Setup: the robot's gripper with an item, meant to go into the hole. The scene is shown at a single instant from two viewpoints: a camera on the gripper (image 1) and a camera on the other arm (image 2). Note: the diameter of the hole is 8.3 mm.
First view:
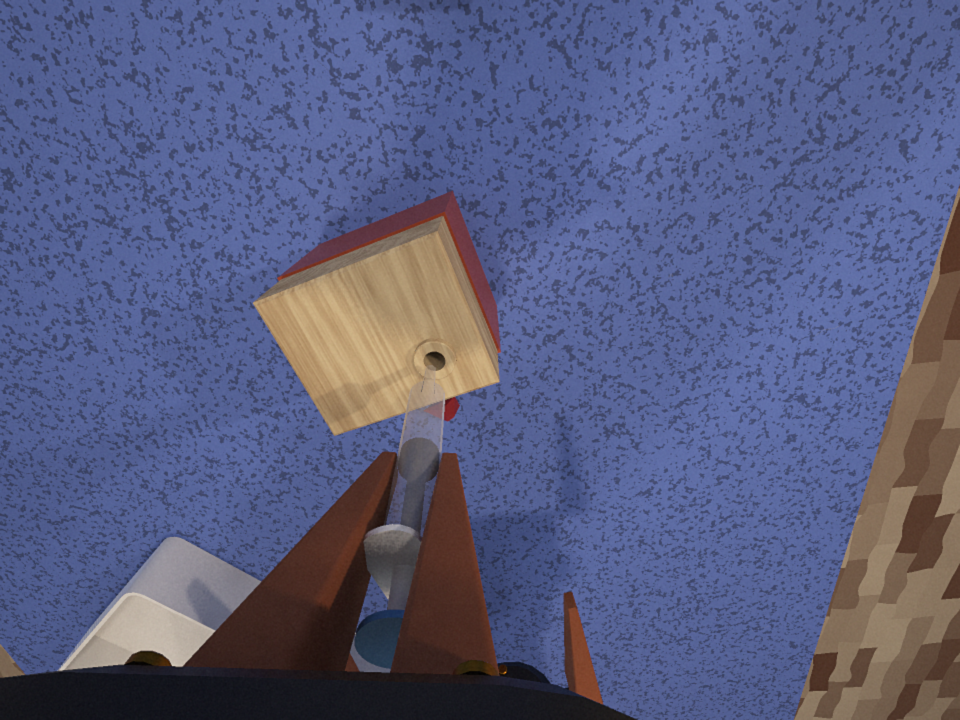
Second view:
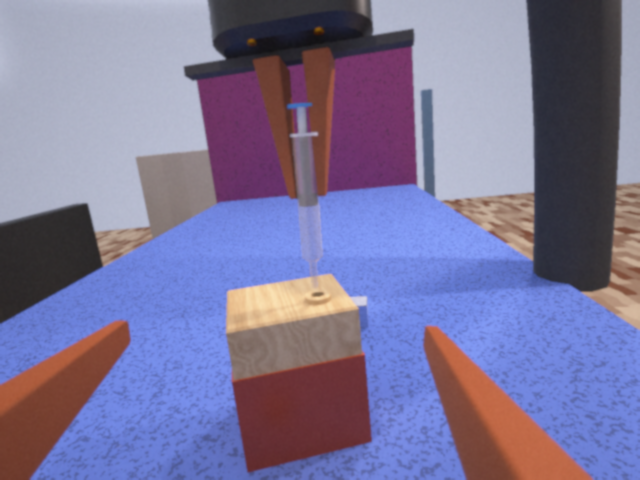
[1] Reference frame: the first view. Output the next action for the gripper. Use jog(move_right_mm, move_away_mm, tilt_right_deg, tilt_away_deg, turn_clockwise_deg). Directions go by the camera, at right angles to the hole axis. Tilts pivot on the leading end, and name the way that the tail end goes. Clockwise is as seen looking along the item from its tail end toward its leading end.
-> jog(0.8, -1.1, -2, 0, 0)
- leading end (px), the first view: [430, 369]
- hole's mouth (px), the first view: [434, 361]
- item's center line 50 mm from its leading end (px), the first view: [419, 454]
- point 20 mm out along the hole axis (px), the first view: [429, 387]
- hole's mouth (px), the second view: [317, 294]
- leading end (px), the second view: [314, 287]
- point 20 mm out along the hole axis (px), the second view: [314, 262]
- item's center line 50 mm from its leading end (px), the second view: [308, 204]
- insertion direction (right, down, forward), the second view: [0.10, 0.96, 0.25]
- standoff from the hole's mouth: 4.8 mm
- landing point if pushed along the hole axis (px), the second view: [315, 295]
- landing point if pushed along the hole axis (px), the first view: [431, 363]
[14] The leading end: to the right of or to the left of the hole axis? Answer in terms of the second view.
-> left
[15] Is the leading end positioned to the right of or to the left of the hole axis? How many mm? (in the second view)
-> left, 1.2 mm
